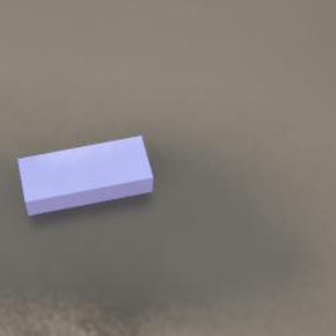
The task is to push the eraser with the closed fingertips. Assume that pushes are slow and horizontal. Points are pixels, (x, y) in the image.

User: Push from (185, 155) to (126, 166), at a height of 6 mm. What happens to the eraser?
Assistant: It slides along with almost no turn.
